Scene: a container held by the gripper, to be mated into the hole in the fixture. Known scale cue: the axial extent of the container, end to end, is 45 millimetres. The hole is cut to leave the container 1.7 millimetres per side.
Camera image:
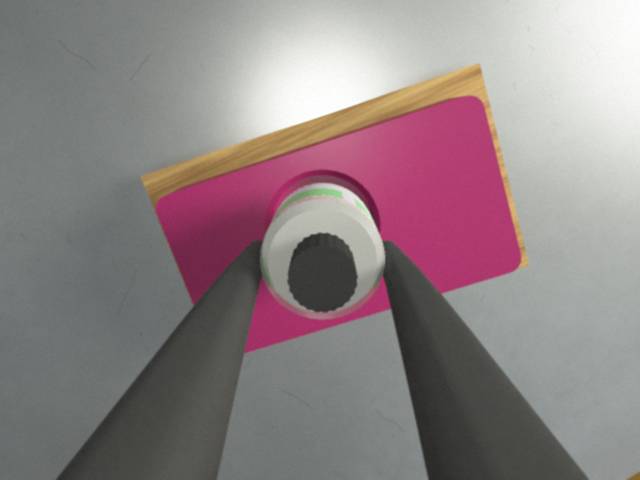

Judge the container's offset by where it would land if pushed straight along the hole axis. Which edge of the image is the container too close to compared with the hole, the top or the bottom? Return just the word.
top
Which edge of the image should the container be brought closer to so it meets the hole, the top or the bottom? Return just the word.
bottom
